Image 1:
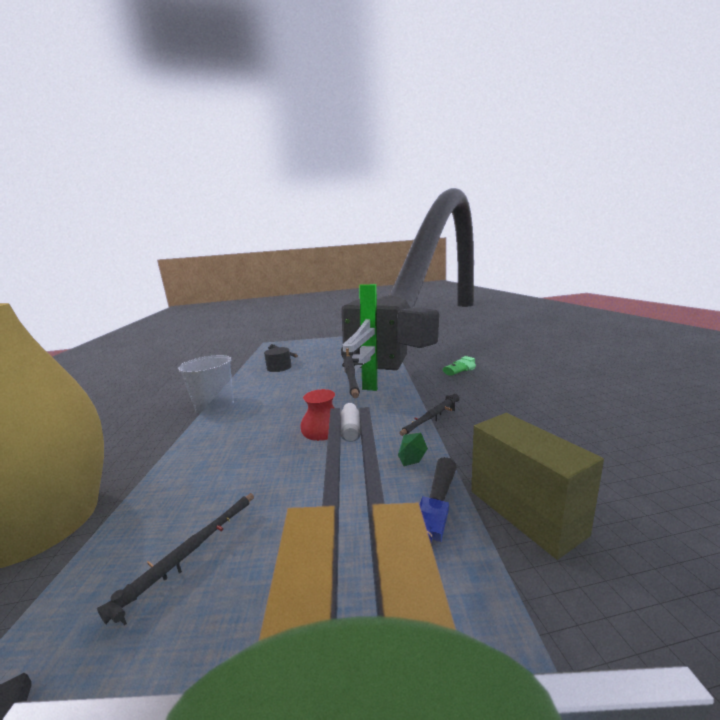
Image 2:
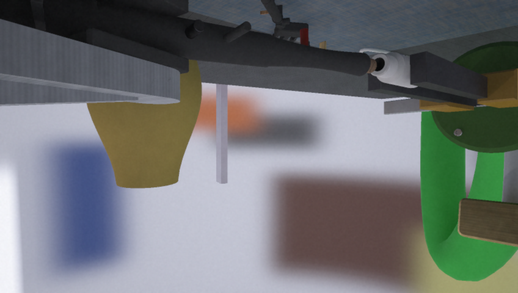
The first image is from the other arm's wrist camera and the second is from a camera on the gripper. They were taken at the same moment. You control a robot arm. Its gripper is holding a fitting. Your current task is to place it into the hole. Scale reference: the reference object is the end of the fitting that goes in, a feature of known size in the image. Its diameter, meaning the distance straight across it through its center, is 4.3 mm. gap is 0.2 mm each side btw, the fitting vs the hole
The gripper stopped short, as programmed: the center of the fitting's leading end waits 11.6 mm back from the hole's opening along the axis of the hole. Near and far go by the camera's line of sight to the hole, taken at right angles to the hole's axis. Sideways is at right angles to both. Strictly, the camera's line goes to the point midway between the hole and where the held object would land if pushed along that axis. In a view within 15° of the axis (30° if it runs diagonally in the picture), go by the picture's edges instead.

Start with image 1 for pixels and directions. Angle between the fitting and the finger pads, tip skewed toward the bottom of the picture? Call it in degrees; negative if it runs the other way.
4

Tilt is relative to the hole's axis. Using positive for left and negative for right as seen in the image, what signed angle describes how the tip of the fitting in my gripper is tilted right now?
-4°

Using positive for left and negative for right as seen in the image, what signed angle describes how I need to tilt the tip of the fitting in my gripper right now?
4°

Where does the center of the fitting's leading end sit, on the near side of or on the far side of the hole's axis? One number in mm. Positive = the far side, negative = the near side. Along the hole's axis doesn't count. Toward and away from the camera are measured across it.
-2.9

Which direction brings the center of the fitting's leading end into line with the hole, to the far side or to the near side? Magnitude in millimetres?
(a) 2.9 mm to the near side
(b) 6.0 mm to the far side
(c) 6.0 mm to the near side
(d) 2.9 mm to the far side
d

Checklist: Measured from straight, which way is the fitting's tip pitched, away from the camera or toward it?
The tip is pitched 3° away from the camera.

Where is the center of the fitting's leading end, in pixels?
(355, 395)

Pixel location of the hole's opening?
(349, 408)

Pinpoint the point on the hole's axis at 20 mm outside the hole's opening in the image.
(349, 394)

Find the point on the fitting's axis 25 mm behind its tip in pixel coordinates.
(351, 378)

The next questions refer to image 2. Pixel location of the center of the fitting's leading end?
(370, 66)

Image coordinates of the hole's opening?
(378, 64)

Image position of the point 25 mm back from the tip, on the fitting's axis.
(312, 57)

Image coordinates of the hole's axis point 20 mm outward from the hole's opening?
(343, 54)

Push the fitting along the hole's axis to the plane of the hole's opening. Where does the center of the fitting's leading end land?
(389, 71)

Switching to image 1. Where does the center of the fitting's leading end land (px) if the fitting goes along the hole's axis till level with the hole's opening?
(356, 403)

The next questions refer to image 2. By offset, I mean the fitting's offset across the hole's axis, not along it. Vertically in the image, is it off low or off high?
Low
